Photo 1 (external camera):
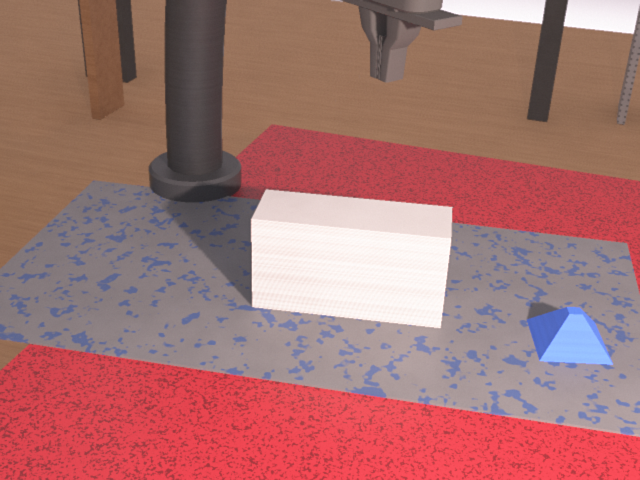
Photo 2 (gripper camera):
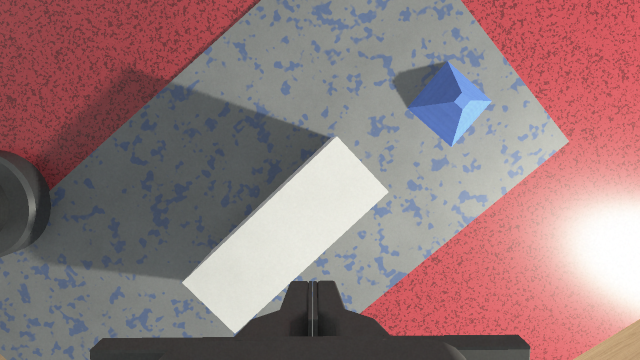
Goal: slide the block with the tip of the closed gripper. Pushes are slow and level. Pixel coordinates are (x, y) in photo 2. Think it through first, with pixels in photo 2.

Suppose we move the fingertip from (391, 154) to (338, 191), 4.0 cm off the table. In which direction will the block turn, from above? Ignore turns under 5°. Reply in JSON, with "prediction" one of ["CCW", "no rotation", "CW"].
Center of mass: (288, 224)
The line of the push goes through the center of mass.
That leaves almost no lever to turn it.
Answer: {"prediction": "no rotation"}
